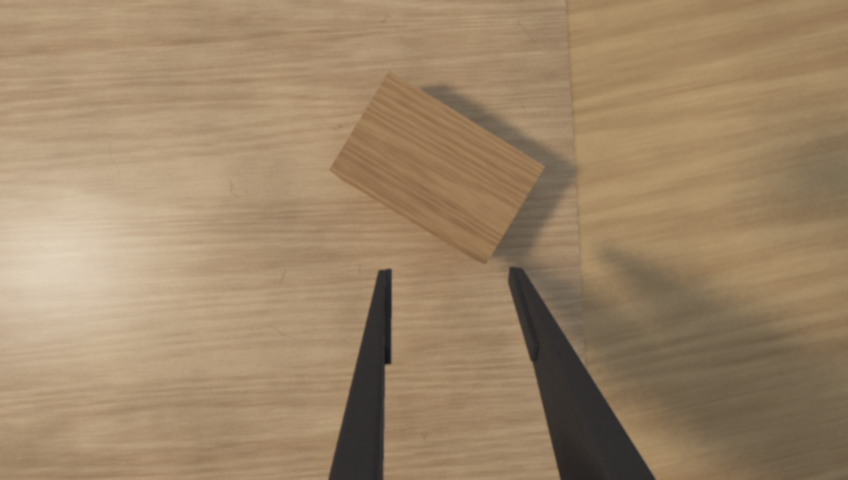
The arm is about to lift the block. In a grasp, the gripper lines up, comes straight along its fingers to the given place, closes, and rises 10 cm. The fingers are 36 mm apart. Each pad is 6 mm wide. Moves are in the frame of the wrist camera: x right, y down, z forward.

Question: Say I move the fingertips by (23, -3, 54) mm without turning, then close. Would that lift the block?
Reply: No

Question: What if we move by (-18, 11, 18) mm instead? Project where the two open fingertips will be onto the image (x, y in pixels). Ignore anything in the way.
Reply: (342, 305) and (448, 303)

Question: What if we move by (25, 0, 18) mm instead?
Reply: (469, 273) and (573, 272)
